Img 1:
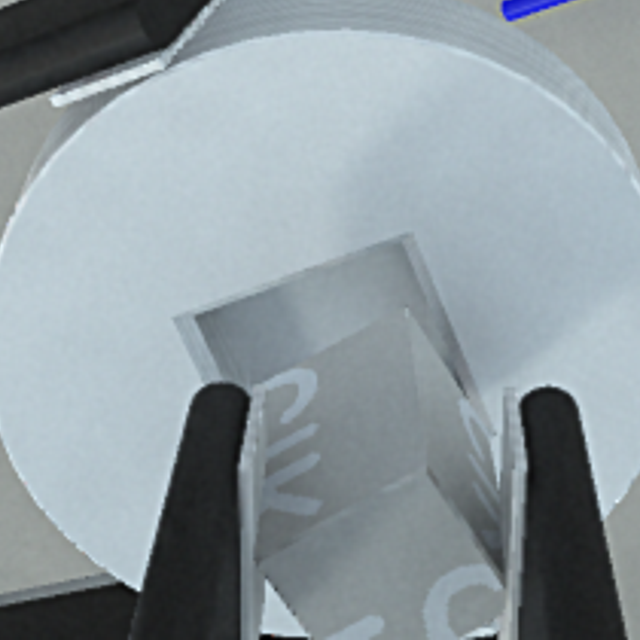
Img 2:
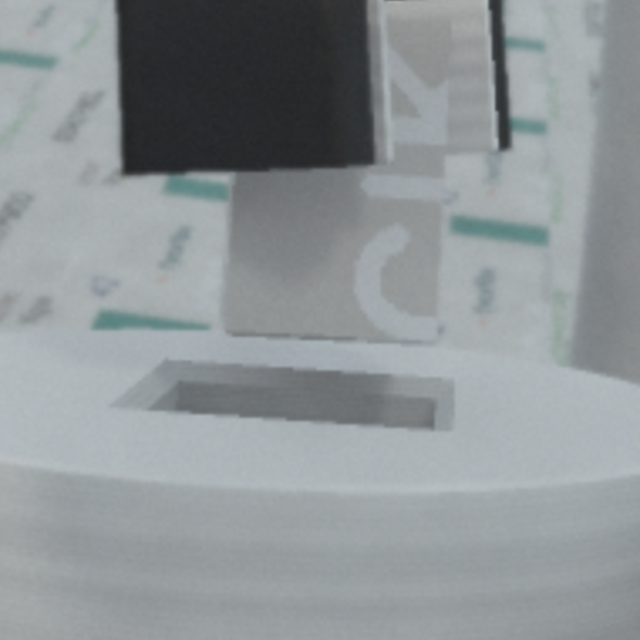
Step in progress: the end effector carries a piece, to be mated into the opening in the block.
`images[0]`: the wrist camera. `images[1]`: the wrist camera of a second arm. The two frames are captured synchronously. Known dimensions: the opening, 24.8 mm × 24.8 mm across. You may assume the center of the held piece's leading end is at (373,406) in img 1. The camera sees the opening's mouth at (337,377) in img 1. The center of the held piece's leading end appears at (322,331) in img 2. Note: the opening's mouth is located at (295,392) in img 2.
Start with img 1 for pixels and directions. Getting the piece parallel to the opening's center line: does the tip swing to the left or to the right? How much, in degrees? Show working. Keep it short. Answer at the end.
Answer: Tip at (373,406)
20 mm back along its center line: (384,525)
If it were straight, that would be at (377,528)
The difference has a component of 6.9 px to the right
At about 10.27 px/mm, that's 6.9 / 10.27 = 0.7 mm
Its back end leans asin(0.7 / 20) = 2° that way, so its tip points to the left
Answer: 2° right
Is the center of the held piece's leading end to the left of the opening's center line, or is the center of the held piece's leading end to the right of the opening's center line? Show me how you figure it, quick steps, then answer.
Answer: Tip at (373,406), opening at (337,377)
Gap along the axis ≈ 5.0 mm
Pushed straight in, it lands at (372,379)
Its miss has a component of 35.2 px to the right
Scale that way ≈ 8.91 px/mm
Offset = 35.2 / 8.91 = 4.0 mm
Answer: Right
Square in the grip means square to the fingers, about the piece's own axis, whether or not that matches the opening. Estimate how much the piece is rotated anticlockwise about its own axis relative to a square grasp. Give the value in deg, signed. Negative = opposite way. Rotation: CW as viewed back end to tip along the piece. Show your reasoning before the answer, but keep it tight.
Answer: Across its tip, its midline runs from (304,443) to (443,368)
Square in the fingers, that would run from (292,408) to (453,403)
So it's rolled about 31° anticlockwise
Answer: 31
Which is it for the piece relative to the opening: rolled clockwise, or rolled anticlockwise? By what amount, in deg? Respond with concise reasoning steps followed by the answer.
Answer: Across its tip, its midline runs from (304,443) to (443,368)
Matched to the opening, that would run from (298,434) to (448,377)
So it's rolled about 9° anticlockwise
Answer: 9° anticlockwise
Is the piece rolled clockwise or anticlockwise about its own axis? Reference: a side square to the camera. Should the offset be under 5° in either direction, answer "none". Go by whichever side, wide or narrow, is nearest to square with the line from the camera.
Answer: Anticlockwise
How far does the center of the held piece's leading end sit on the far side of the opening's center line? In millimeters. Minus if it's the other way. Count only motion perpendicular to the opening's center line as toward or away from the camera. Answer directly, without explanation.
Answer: 0.5
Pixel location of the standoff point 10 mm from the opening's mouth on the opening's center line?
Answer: (337,431)
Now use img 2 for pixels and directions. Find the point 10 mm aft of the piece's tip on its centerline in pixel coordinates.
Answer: (328,219)
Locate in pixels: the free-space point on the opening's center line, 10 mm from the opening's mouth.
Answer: (301,277)
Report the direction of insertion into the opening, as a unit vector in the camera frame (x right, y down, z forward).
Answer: [-0.05, 0.99, -0.14]
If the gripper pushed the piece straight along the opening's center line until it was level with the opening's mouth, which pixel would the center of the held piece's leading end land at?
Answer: (319,387)
